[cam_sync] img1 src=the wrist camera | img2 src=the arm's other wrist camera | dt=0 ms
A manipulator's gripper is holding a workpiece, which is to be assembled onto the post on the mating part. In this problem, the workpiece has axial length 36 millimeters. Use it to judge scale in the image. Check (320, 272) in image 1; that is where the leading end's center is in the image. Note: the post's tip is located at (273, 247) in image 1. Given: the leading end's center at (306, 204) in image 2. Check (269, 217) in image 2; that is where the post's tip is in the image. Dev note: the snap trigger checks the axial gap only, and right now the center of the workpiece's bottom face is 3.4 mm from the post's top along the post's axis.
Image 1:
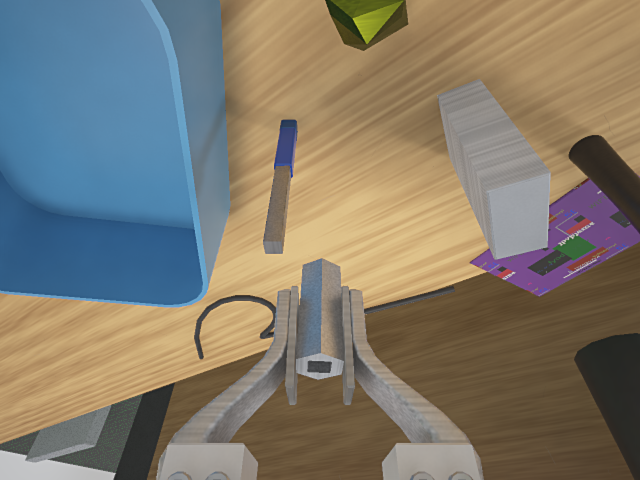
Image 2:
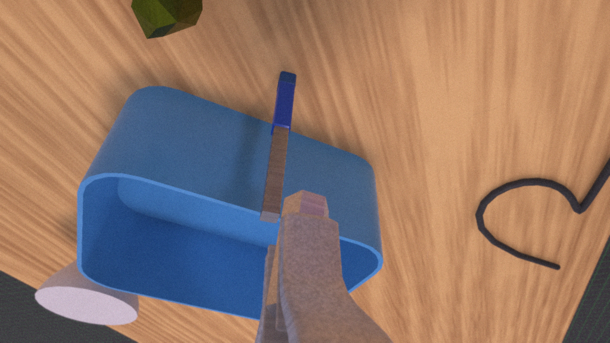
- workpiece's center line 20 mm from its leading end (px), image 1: (320, 319)

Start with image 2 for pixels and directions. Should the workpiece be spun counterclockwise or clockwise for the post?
Counterclockwise

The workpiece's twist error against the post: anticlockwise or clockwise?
The twist error is clockwise.
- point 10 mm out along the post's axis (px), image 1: (269, 270)

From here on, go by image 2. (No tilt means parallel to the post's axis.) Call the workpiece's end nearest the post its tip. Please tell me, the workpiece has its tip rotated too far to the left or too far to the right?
Too far to the right.

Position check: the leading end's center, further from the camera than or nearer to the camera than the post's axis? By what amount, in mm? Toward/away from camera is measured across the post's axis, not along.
nearer, 14 mm
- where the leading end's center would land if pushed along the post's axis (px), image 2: (307, 195)
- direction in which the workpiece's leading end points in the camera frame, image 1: [0.01, -0.68, 0.73]
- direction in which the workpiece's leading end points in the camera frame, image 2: [0.11, -0.74, 0.66]
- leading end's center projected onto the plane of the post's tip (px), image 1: (321, 265)
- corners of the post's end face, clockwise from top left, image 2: (262, 210), (280, 214), (276, 223), (259, 220)
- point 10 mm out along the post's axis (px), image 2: (266, 241)
